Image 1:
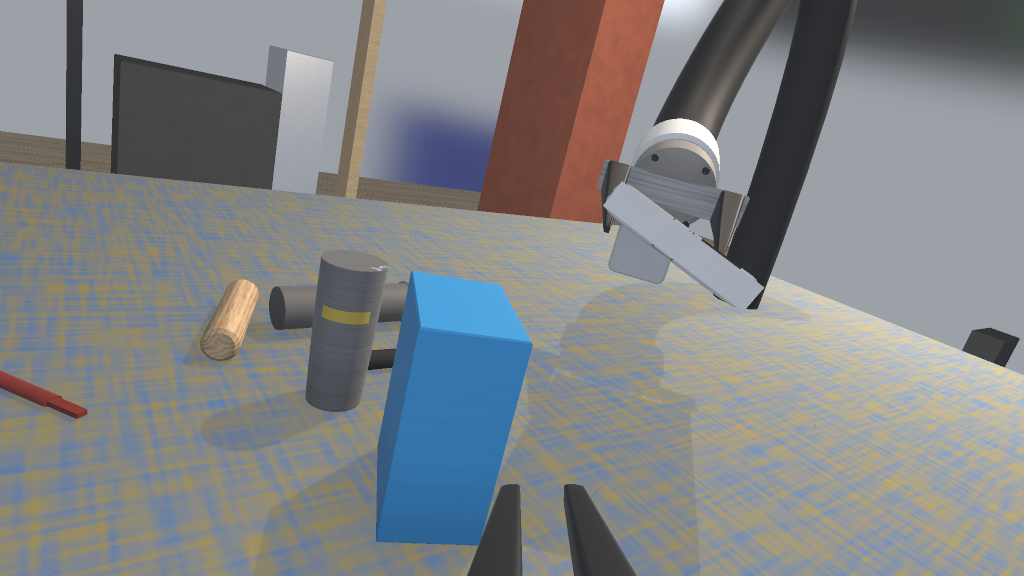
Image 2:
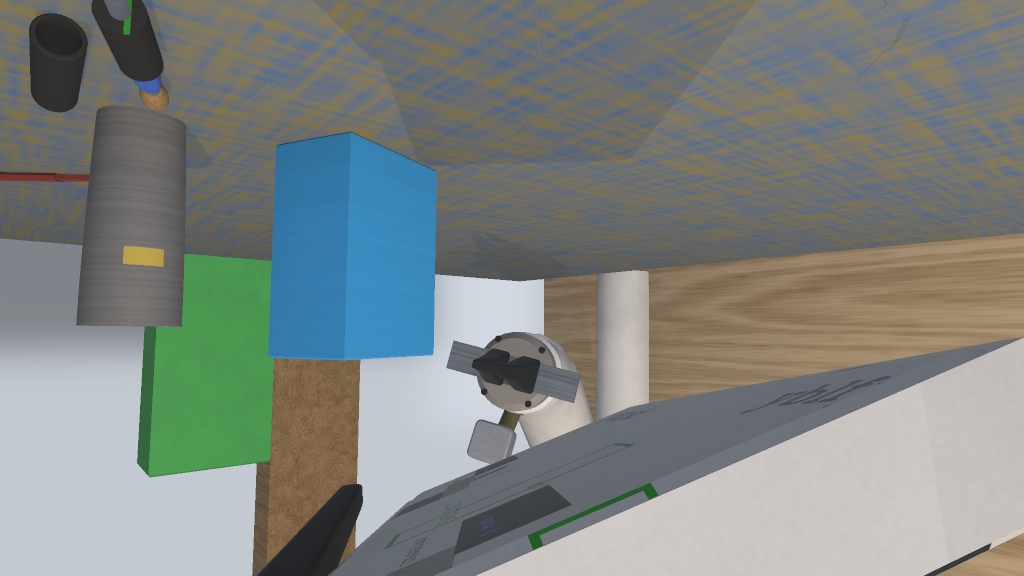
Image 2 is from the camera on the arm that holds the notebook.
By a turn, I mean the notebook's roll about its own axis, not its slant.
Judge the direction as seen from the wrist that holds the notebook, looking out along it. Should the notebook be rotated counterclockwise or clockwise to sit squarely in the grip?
Clockwise

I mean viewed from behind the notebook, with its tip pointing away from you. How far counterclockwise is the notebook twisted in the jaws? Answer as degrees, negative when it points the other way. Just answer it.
21

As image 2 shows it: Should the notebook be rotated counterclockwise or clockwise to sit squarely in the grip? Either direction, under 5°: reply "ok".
Clockwise

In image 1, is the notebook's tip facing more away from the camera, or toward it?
Toward

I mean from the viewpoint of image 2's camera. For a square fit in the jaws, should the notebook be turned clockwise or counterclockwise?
Clockwise
